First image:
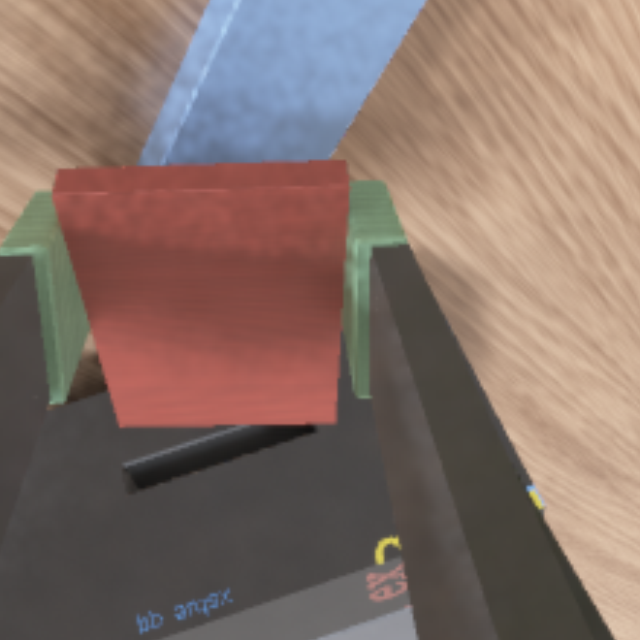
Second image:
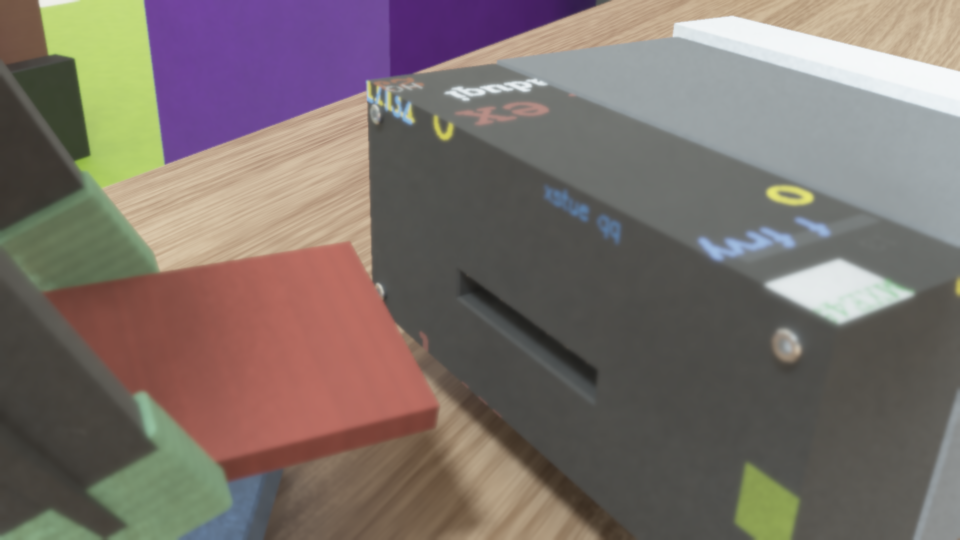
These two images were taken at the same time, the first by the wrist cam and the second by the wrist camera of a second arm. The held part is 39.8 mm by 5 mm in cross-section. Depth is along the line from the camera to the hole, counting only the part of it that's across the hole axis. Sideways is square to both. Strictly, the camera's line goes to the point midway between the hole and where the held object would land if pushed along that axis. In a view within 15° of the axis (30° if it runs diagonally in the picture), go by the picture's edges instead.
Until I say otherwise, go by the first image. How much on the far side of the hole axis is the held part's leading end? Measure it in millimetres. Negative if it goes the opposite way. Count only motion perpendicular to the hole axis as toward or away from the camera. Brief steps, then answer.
The first image: leading end at (227, 412), hole at (219, 448)
The second image: leading end at (390, 327), hole at (519, 330)
Let g be the gap along the axis, d the offset away from the first image's camera, and s the offset to the right in the first image
s ≈ 3.9 mm
In the first image it looks 5.0 mm out along the axis: 0.44 g + 0.9 d - 0.02 s = 5.0
In the second image it looks 19.8 mm out along the axis: 0.85 g + 0.25 d + 0.45 s = 19.8
Solving: g = 22.9 mm, d = -5.5 mm
Final answer: -5.5
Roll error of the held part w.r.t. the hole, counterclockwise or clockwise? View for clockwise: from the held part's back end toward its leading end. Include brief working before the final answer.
Across its leading end, its midline runs from (121, 414) to (334, 411)
Matched to the hole, that would run from (122, 440) to (328, 385)
So it's rolled about 15° clockwise
Final answer: Clockwise
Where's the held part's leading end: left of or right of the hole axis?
Right
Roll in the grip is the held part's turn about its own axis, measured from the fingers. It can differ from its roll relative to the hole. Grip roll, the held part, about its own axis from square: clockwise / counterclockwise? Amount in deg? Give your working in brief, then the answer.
Across its leading end, its midline runs from (121, 414) to (334, 411)
Square in the fingers, that would run from (121, 414) to (334, 411)
So it's rolled about 0°
Final answer: 0 deg
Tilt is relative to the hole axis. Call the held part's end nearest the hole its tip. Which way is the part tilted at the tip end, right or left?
Left
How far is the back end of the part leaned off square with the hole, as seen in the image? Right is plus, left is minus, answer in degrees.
7°
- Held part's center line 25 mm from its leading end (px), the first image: (218, 339)
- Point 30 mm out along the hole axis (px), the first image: (191, 377)
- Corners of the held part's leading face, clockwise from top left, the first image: (122, 402), (333, 398), (335, 424), (119, 427)
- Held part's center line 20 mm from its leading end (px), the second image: (267, 352)
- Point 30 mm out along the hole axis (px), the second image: (362, 378)
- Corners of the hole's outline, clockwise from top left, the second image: (457, 270), (595, 371), (592, 401), (457, 297)
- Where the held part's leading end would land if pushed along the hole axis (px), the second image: (506, 294)
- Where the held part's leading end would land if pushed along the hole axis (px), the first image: (245, 464)
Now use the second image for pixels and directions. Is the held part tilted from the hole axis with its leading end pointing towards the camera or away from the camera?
Towards
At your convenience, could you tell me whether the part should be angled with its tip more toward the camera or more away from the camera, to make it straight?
Away
